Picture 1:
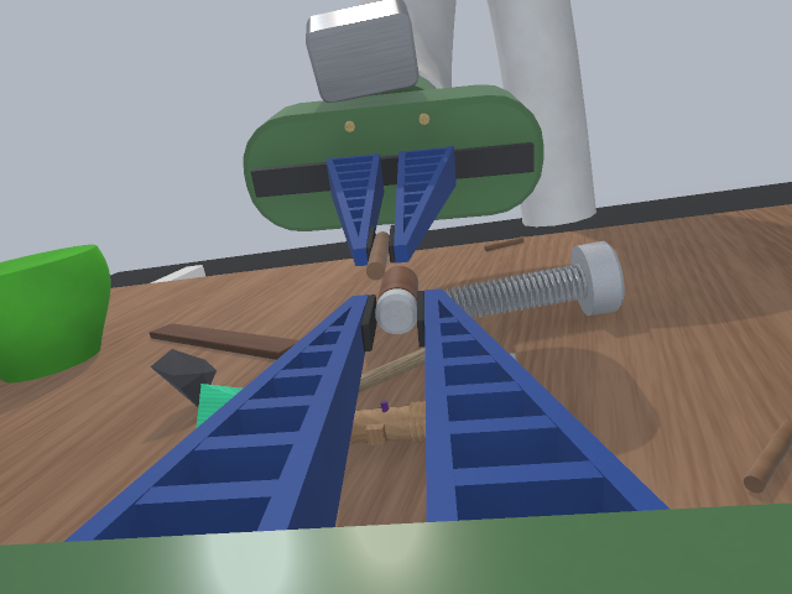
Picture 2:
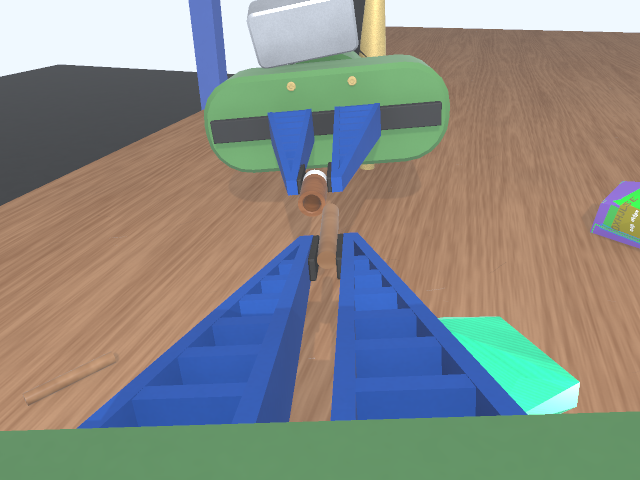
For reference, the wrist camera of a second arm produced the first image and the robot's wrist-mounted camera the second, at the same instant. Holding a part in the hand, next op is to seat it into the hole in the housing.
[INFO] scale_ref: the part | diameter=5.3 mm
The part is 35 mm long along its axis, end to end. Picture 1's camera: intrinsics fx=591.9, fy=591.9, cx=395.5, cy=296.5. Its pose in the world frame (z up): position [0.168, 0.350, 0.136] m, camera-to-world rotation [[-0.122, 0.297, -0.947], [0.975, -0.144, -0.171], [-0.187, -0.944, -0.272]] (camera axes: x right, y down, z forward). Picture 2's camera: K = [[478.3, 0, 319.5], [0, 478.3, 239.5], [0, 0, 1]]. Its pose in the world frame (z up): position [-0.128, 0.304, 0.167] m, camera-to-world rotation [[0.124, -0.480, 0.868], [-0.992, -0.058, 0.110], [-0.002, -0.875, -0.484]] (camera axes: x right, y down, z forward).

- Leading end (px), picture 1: (375, 271)
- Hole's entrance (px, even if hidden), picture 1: (400, 283)
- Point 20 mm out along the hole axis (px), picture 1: (402, 263)
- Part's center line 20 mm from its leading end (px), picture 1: (380, 251)
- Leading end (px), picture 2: (330, 211)
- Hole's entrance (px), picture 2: (311, 204)
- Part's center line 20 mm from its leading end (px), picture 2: (328, 236)
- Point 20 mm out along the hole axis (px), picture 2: (307, 228)
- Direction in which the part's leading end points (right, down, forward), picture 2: [0.05, -0.43, 0.90]
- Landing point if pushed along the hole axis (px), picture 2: (331, 199)
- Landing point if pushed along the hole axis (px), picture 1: (372, 281)

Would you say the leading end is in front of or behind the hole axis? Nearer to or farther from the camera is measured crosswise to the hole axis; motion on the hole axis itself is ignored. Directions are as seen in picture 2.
In front

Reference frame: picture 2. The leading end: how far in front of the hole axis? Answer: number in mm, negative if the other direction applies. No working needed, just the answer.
+2.5

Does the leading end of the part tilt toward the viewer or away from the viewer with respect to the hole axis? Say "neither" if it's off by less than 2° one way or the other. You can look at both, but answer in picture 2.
neither

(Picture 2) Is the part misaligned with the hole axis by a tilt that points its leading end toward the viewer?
No

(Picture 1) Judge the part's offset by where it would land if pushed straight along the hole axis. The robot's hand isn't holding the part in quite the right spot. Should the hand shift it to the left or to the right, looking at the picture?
It should shift it to the right.
